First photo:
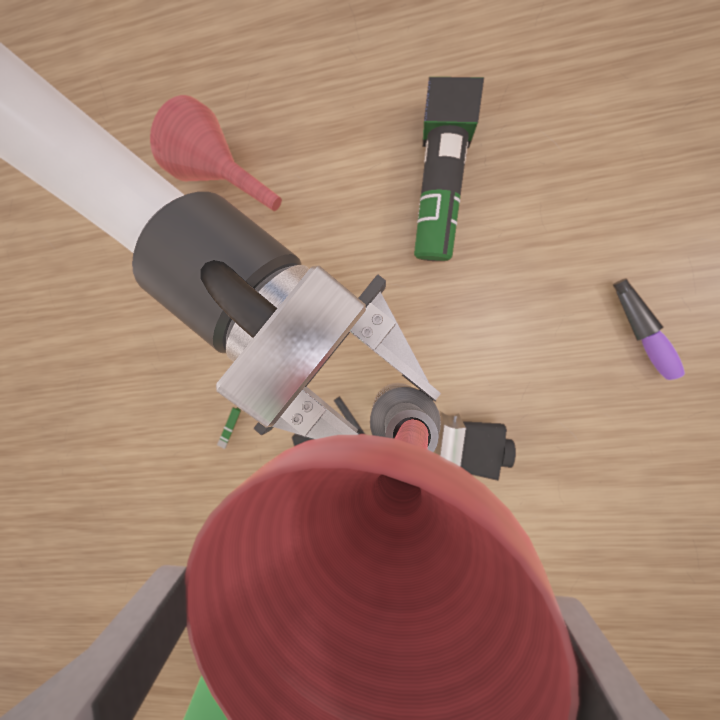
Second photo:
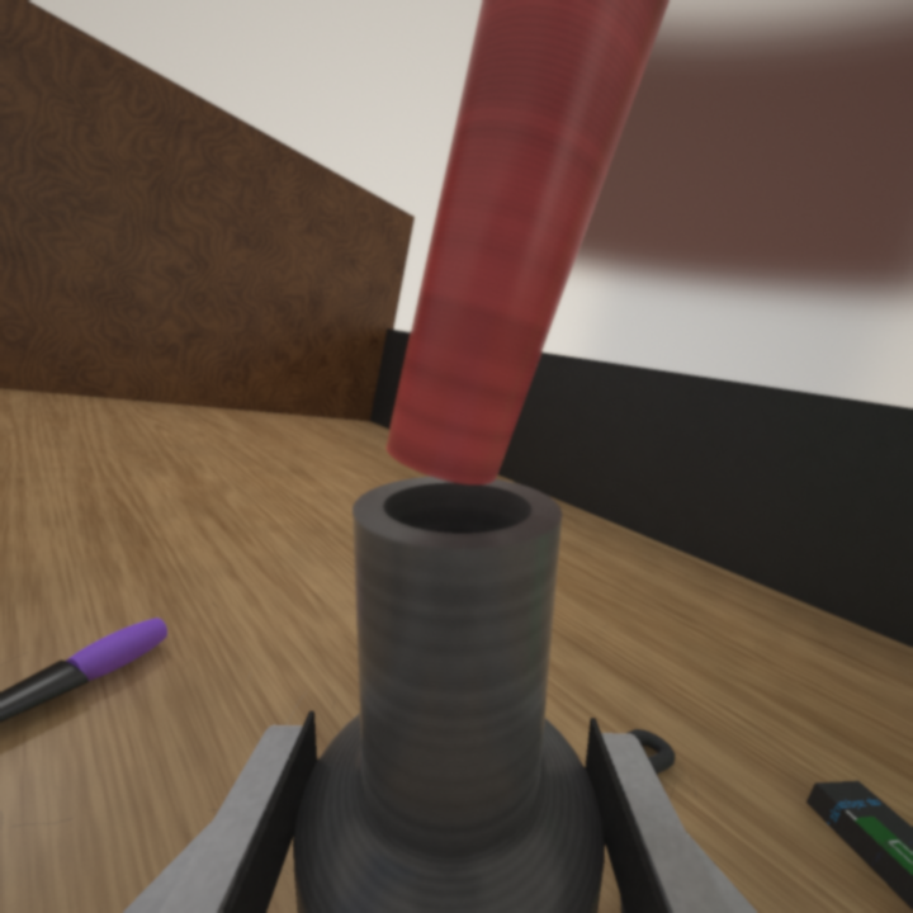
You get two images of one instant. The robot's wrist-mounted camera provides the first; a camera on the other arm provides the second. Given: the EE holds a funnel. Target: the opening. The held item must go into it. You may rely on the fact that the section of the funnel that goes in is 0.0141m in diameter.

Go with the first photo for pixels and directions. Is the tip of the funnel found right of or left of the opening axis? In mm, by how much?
right, 0.3 mm
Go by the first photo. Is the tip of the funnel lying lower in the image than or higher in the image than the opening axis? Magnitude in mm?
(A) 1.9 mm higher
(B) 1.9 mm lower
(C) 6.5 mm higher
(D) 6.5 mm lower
A
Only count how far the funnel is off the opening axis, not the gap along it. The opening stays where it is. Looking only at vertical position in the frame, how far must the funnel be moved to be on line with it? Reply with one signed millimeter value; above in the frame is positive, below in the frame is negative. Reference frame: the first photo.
-1.9 mm
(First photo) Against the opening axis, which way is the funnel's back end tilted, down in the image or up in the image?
down
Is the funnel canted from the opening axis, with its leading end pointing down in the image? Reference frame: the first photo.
no
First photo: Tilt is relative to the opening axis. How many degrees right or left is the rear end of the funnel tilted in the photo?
10.9° left.
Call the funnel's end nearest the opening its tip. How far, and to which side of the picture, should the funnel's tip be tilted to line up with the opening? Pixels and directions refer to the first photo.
10.9° to the left
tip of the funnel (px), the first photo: (413, 433)
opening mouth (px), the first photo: (411, 436)
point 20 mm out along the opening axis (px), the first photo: (417, 446)
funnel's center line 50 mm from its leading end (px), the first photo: (394, 502)
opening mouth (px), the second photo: (457, 503)
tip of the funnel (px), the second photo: (441, 460)
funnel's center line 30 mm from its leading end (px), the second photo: (539, 121)
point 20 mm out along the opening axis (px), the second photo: (462, 302)
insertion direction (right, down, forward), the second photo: [-0.02, 0.97, 0.23]
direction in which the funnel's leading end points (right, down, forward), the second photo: [-0.28, 0.93, 0.26]
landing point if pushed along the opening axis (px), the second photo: (441, 506)
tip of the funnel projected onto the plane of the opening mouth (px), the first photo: (412, 431)
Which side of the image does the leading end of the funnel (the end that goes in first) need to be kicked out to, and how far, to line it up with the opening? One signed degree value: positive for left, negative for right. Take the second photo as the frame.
-14.6°
